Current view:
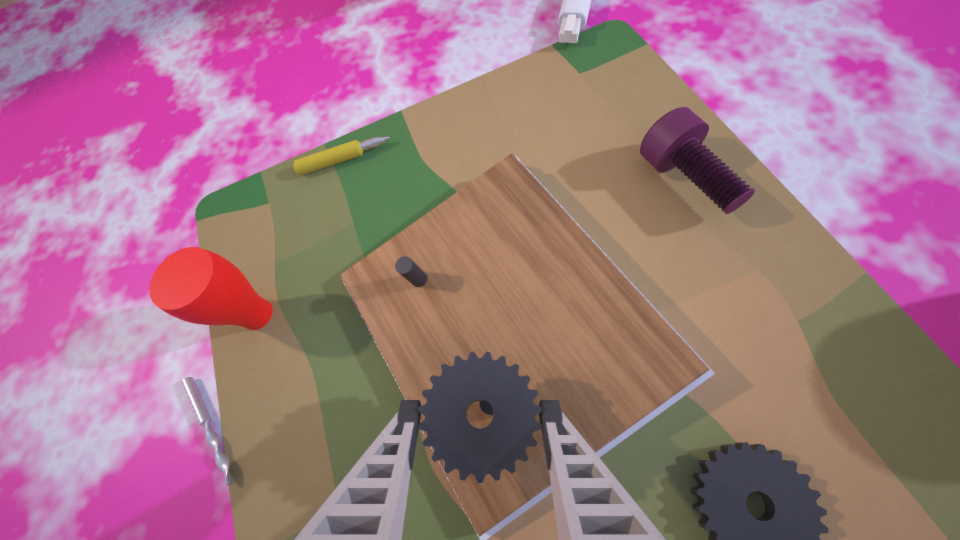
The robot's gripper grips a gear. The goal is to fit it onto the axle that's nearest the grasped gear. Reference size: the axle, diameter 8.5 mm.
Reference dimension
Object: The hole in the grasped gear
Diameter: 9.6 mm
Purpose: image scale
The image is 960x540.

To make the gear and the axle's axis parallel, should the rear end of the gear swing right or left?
Left
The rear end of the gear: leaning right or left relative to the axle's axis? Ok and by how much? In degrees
13 deg right
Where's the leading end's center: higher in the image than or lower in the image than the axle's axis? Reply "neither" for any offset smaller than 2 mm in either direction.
Lower
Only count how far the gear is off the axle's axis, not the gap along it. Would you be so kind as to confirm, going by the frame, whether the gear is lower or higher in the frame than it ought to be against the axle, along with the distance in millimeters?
Lower, 4.3 mm
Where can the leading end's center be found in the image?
(479, 414)
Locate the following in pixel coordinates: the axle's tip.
(490, 403)
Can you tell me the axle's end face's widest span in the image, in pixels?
23
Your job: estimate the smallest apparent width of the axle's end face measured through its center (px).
22
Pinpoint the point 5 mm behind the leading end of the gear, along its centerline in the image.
(479, 413)
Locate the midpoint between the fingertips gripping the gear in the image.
(480, 406)
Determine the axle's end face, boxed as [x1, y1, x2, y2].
[479, 391, 501, 414]
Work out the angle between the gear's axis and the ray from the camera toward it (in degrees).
2
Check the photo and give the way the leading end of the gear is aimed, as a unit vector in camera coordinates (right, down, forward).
[0.00, 0.36, 0.93]
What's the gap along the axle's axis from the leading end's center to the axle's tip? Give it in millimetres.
Unclear when looking along the axis: roughly 0 to 17 mm. A side view would help.
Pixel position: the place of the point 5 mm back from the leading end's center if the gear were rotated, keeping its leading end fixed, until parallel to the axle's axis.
(476, 414)
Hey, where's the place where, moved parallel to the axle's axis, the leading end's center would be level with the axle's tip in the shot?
(483, 415)
